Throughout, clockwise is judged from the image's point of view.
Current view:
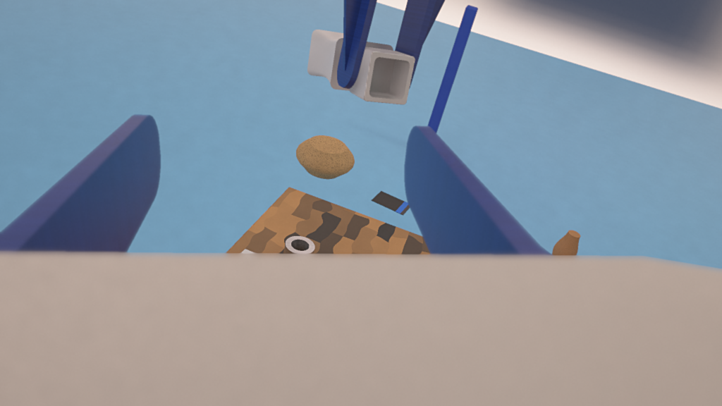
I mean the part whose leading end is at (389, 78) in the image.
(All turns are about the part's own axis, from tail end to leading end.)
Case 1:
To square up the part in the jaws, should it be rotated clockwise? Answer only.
Yes
